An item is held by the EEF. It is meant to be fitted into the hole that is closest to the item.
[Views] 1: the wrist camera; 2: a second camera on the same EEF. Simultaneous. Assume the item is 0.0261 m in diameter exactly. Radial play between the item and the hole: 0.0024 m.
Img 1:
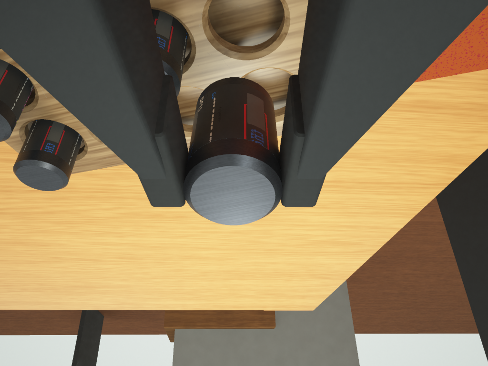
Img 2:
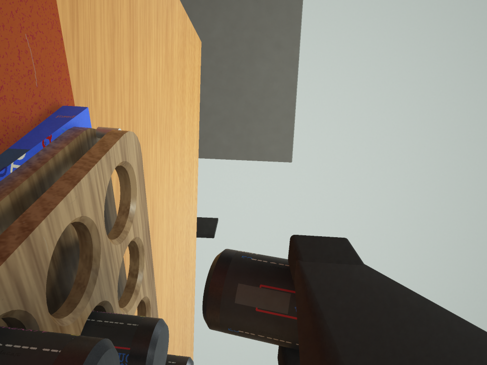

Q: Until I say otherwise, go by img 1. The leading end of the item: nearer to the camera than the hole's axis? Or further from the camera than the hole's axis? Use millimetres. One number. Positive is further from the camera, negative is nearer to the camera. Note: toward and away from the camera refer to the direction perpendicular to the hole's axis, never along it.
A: +4
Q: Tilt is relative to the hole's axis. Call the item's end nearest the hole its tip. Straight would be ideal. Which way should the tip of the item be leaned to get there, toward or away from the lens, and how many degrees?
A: Toward the lens, 11°
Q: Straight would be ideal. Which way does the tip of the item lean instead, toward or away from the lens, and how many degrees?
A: Away from the lens, 11°
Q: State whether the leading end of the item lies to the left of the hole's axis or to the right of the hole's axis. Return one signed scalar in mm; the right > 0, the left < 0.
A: -4
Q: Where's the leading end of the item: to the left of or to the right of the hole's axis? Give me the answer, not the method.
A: Left
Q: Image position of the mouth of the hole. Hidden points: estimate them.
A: (246, 23)
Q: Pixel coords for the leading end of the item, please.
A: (235, 109)
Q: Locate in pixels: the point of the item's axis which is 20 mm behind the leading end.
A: (234, 146)
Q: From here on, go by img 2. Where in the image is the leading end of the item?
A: (214, 287)
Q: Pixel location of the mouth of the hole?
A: (77, 269)
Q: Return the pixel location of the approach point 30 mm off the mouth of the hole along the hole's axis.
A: (168, 278)
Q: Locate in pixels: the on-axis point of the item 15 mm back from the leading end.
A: (258, 296)
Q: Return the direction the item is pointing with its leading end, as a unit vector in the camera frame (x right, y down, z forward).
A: [-0.96, -0.13, 0.24]
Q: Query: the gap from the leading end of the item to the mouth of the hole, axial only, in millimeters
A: 44
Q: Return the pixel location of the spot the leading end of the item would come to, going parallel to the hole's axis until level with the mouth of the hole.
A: (83, 273)
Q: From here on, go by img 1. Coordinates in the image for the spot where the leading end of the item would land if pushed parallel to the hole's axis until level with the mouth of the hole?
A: (237, 32)
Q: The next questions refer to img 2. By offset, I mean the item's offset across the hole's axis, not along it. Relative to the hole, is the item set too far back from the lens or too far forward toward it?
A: Too far back from the lens, 5 mm.
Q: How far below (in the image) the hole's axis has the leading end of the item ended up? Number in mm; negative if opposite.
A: +1
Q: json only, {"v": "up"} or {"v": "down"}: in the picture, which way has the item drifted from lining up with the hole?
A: {"v": "down"}
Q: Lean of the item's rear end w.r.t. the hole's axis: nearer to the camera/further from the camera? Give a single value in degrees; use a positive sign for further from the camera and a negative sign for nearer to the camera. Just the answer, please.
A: -9
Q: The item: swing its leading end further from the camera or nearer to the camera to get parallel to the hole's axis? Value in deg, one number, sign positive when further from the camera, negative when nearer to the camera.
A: -9
